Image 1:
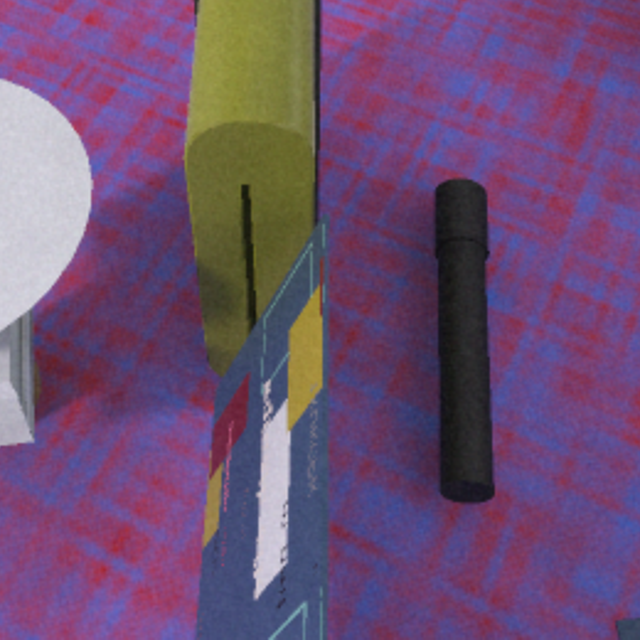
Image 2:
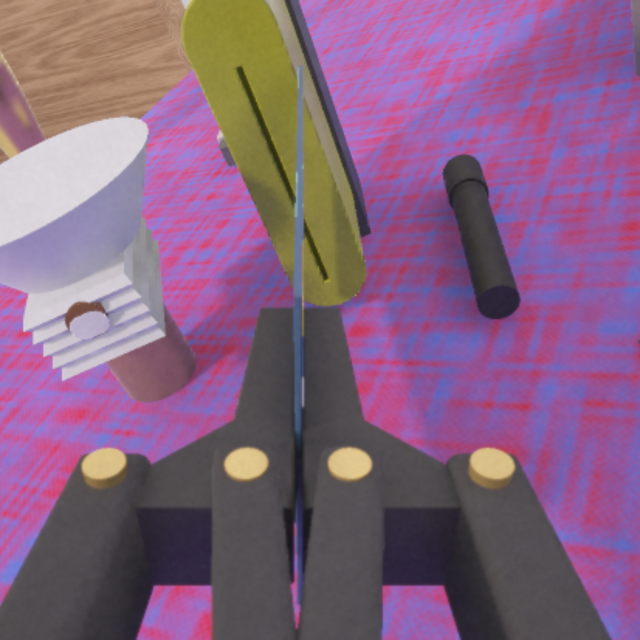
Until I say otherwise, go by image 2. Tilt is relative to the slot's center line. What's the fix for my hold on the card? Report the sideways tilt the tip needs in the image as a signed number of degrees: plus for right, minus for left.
-2°
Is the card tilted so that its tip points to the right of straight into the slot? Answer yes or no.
yes
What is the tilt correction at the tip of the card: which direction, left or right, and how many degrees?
Left, 2°
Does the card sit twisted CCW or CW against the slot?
It sits twisted 20° CW.
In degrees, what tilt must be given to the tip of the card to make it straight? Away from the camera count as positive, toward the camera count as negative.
-3°
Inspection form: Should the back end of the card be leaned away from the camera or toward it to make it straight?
The back end should be leaned 3° away from the camera.
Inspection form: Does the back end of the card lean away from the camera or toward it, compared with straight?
The back end leans 3° toward the camera.
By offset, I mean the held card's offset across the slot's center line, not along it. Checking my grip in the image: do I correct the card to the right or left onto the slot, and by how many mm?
Left, 3.0 mm
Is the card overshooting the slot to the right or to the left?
right
